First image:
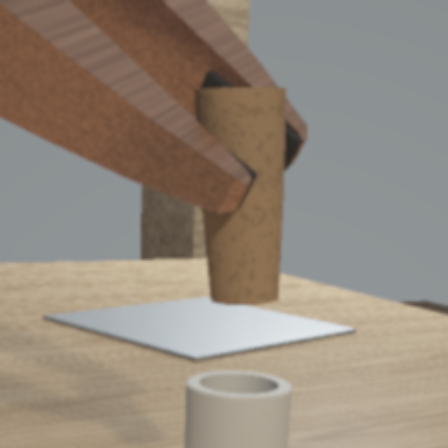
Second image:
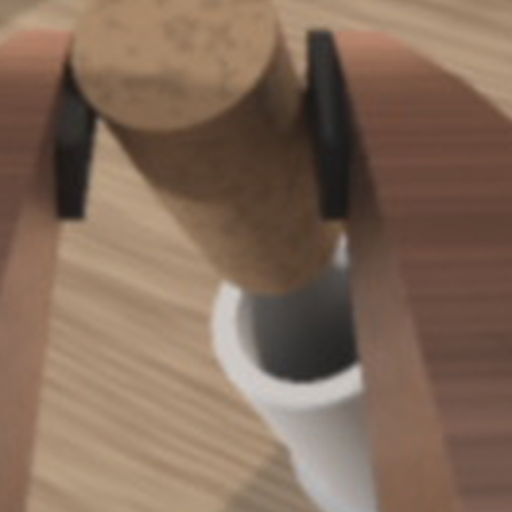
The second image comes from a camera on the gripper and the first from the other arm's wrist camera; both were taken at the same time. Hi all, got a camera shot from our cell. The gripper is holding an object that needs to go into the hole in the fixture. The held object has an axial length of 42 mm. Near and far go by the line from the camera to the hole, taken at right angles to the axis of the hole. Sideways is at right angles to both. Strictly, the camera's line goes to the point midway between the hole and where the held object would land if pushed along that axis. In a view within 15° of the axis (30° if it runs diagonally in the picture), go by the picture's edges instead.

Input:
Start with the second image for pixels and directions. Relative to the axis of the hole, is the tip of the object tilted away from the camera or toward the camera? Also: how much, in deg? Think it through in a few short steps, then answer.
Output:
Tip at (273, 231)
30 mm back along its center line: (205, 100)
If it were straight, that would be at (185, 89)
The difference has a component of 19.1 px toward the camera
At about 8.63 px/mm, that's 19.1 / 8.63 = 2.2 mm
Its back end leans asin(2.2 / 30) = 4° that way, so its tip points away from the camera
Answer: 4° away

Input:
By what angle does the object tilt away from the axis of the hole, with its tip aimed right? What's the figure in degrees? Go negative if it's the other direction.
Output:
-2
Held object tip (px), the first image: (244, 298)
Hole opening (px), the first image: (239, 383)
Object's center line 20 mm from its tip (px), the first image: (242, 202)
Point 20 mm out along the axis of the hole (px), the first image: (243, 294)
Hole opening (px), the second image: (310, 311)
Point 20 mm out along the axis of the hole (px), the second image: (262, 237)
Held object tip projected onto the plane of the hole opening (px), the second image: (319, 304)
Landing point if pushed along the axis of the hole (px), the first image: (240, 384)
